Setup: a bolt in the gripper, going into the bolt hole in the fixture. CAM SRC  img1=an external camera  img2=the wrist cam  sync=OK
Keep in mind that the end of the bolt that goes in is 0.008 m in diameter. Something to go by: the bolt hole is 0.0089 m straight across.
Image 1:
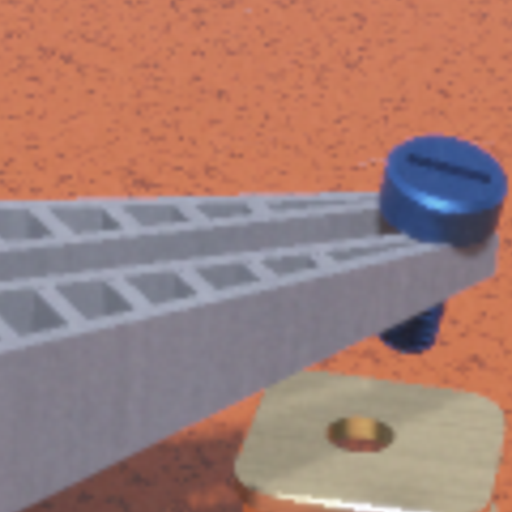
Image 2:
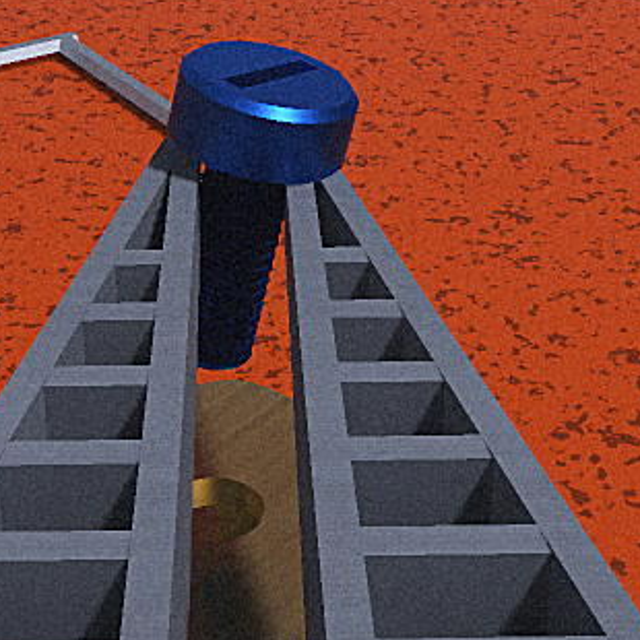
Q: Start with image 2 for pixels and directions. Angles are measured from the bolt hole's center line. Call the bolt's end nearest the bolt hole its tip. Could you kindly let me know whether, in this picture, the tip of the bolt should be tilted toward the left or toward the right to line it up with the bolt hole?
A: The tip should be tilted toward the right.

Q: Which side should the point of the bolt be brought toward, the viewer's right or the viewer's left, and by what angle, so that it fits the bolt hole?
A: The viewer's right, 13°

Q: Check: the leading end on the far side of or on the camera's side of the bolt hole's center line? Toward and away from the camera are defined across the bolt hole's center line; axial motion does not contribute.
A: far side
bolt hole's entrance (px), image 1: (360, 434)
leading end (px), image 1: (405, 335)
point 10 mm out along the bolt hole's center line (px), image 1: (365, 366)
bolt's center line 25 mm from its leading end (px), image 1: (445, 180)
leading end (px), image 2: (207, 347)
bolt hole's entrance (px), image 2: (213, 509)
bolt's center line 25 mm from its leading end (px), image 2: (267, 93)
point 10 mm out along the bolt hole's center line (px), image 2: (211, 414)
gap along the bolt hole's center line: 13 mm
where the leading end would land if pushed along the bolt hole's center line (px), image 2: (210, 466)
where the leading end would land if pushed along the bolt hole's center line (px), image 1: (398, 422)
